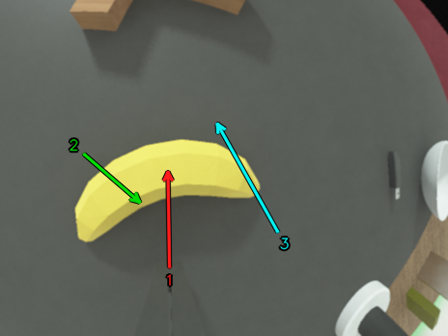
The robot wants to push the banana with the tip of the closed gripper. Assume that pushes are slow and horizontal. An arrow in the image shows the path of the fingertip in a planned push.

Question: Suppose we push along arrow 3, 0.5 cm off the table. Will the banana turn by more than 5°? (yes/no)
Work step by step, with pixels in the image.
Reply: The push goes from (277, 231) to (217, 124).
In the image, it goes mostly up.
The center of mass is at (157, 182).
The push's line passes right of the center of mass.
Pushing up, right of the center of mass, turns it counterclockwise.
Answer: yes
